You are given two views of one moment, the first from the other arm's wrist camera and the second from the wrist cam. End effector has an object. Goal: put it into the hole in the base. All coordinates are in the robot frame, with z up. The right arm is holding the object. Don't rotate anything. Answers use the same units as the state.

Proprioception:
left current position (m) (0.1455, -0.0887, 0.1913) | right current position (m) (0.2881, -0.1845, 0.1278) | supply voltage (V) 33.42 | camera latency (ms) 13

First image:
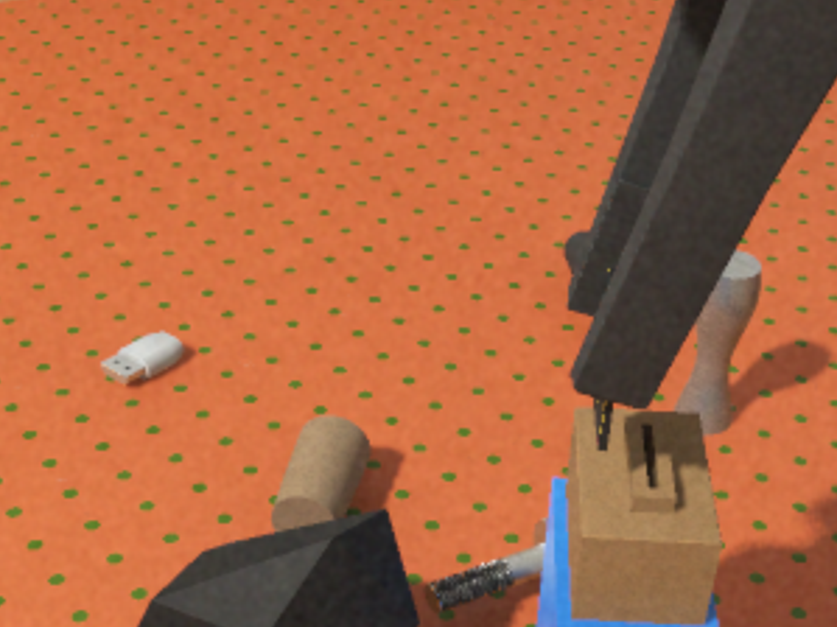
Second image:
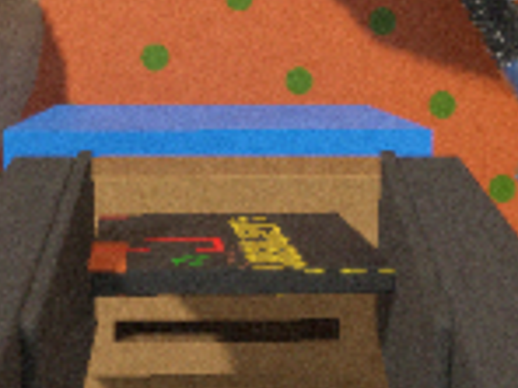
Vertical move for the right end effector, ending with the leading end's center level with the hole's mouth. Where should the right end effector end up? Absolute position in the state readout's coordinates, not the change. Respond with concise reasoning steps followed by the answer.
Now at (0.2881, -0.1845, 0.1278)
Move by (0.0000, 0.0000, -0.0096)
x: 0.2881 + 0.0000 = 0.2881
y: -0.1845 + 0.0000 = -0.1845
z: 0.1278 - 0.0096 = 0.1182
So: (0.2881, -0.1845, 0.1182)

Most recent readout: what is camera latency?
13 ms

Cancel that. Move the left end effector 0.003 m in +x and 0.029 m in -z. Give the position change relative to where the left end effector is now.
(0.0030, 0.0000, -0.0290)
